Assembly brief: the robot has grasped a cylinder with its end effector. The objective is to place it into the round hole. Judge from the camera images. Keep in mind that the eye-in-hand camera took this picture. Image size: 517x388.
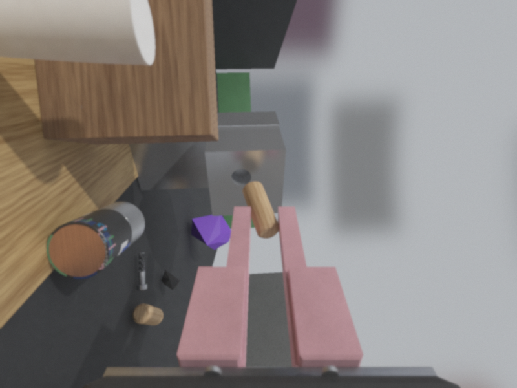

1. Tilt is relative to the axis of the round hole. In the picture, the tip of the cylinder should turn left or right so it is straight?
right
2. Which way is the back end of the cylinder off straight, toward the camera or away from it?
Away from the camera, by 10°.
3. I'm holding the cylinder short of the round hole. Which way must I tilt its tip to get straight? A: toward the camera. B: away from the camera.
B
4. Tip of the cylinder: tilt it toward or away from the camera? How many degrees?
Away, 10°
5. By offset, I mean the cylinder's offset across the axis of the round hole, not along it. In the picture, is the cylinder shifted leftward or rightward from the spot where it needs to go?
It's shifted rightward.
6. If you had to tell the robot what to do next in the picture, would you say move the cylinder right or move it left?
I'd say move it left.
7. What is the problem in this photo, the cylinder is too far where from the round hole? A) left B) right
B
